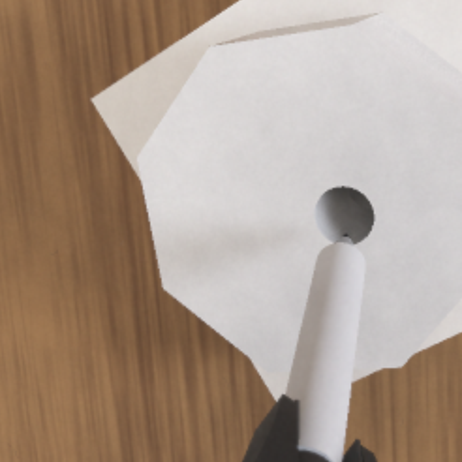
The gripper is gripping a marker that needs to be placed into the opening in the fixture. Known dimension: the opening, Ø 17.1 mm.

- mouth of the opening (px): (344, 216)
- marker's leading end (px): (345, 235)
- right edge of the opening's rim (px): (374, 218)
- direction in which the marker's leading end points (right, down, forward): [0.12, -0.37, 0.92]
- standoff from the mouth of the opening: 7.1 mm
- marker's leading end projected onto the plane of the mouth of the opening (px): (351, 228)
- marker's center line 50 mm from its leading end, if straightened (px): (296, 299)
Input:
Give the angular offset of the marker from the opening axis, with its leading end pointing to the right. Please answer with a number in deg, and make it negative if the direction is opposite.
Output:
-9
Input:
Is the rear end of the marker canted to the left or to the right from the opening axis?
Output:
right
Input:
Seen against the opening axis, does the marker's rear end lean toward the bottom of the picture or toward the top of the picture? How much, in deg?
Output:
down, 6°
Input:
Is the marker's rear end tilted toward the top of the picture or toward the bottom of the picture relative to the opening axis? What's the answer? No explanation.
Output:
down
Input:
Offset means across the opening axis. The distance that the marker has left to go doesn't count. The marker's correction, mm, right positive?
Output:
-2.2 mm
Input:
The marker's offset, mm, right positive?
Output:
2.2 mm
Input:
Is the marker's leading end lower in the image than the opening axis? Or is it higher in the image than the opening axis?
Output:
lower
